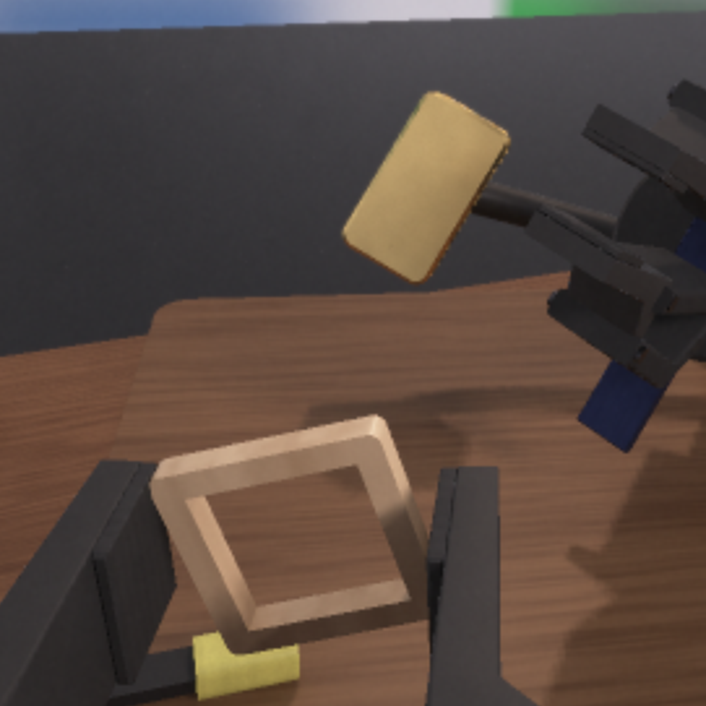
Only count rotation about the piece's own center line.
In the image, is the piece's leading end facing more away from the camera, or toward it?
away
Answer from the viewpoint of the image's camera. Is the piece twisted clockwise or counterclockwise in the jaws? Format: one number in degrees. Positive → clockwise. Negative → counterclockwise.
-15
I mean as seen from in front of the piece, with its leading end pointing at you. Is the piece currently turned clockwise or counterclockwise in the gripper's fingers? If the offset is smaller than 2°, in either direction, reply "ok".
clockwise
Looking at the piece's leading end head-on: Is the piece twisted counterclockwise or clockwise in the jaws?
clockwise
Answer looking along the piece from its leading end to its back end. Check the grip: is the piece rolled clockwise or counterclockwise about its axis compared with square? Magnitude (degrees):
15° clockwise
